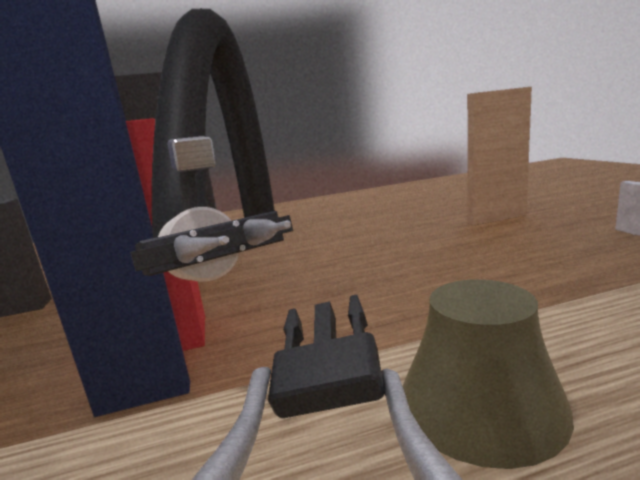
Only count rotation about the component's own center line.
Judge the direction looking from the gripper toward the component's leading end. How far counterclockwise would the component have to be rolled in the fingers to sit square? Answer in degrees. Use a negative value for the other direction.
-17
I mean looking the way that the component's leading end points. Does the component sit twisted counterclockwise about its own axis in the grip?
Yes
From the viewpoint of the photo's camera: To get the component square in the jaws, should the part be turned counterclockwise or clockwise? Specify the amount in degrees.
Clockwise, 17 degrees
